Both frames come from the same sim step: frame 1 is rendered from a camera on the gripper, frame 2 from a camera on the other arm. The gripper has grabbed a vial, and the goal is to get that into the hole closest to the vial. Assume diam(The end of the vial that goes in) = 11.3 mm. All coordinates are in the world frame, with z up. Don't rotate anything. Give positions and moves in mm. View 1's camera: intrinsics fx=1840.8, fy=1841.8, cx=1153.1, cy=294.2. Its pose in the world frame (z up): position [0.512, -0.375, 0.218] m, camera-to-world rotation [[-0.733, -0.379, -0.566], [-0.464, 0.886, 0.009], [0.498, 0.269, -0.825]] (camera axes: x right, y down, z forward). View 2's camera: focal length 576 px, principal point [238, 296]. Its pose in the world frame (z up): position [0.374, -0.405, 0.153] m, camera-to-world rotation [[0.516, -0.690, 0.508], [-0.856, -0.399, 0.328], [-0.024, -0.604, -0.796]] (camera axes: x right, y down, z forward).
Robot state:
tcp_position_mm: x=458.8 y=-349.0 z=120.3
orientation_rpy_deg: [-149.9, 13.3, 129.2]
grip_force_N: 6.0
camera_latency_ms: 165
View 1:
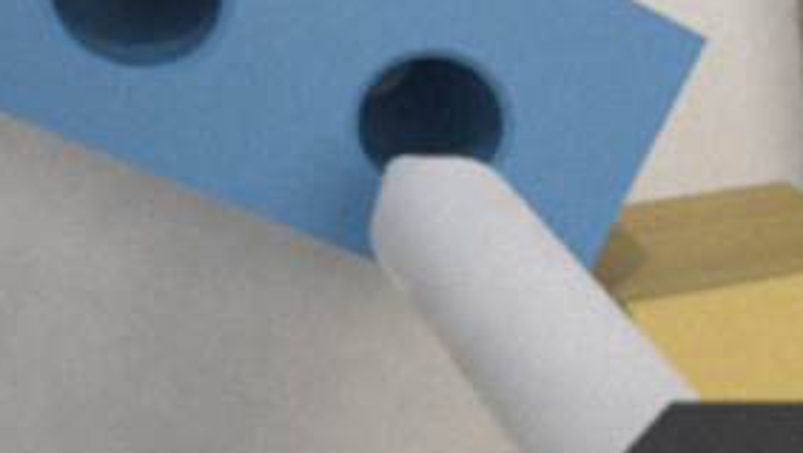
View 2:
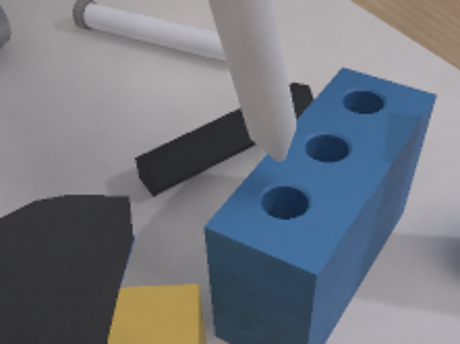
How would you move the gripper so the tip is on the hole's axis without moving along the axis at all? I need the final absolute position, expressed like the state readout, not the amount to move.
x=455.9 y=-352.4 z=120.3
